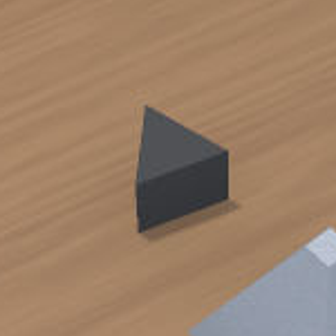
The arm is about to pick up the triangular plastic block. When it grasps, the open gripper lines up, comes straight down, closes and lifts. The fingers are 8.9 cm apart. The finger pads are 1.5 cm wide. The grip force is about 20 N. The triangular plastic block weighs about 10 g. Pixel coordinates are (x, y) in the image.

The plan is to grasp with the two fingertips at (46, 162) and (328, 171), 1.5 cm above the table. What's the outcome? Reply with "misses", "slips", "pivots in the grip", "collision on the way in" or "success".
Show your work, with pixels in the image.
Way in: clear.
The fingers overlap it by 1.1 cm from their tips.
Width at the pads: 2.7 cm
Once gripped, the pads press on it head-on.
Weight: about 10 g
Center of mass: (170, 171), 0.3 cm horizontally from the middle of where it's gripped
The pads can hold that.
Answer: success
